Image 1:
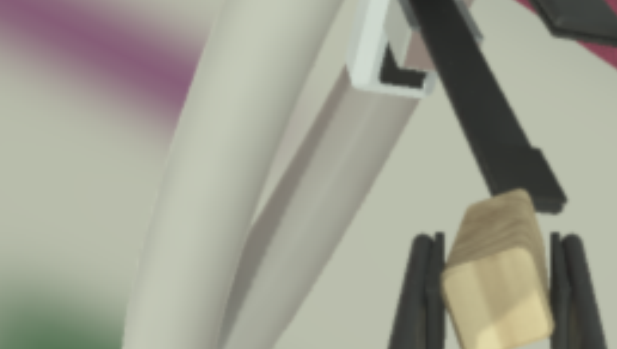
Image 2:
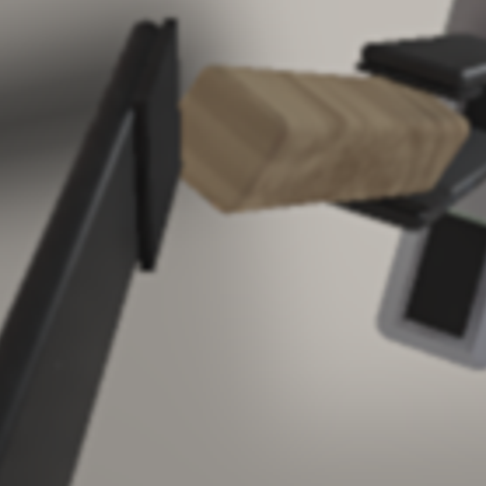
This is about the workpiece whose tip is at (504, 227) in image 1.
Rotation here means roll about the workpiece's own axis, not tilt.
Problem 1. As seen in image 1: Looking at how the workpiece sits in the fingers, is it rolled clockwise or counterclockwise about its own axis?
counterclockwise

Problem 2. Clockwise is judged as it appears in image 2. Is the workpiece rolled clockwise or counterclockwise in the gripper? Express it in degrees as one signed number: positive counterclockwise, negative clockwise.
-18

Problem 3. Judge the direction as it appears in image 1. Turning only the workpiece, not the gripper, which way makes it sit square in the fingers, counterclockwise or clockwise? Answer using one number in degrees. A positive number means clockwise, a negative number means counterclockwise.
18
